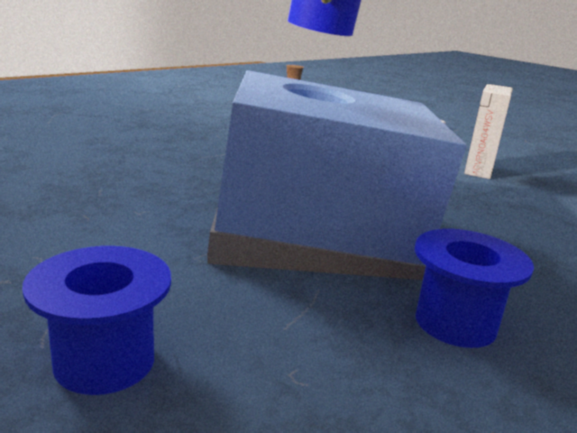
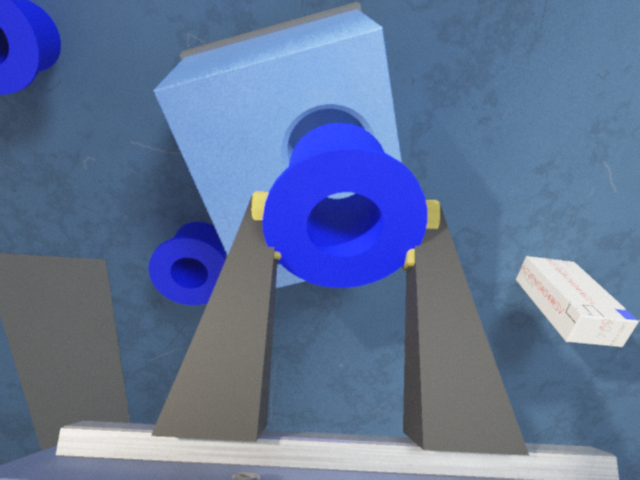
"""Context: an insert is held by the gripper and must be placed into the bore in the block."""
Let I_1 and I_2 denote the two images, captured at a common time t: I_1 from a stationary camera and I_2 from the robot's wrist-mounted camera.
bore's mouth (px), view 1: (318, 92)
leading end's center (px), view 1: (320, 27)
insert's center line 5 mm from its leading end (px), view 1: (323, 15)
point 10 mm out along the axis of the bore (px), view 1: (323, 69)
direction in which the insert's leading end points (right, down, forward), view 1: [-0.20, 0.87, 0.44]
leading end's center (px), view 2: (337, 171)
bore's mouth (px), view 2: (328, 151)
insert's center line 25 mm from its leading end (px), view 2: (344, 220)
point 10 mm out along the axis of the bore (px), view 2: (331, 164)
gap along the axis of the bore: 26.0 mm
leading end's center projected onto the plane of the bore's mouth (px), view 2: (329, 137)
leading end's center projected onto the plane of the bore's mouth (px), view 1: (307, 90)
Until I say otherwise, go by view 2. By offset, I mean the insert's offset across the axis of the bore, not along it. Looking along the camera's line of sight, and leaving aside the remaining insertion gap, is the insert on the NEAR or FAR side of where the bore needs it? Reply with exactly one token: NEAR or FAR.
NEAR
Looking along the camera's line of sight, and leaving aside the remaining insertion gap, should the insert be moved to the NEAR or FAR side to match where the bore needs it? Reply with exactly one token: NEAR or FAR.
FAR
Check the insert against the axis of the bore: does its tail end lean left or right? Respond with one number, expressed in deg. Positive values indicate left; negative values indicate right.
3
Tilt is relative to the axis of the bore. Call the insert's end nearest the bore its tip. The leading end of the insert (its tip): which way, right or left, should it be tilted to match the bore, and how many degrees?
Left, 3°
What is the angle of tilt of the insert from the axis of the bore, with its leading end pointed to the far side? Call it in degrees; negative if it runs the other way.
-1
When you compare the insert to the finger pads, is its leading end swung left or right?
left
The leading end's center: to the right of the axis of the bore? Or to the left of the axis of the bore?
right
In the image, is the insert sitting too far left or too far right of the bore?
Right
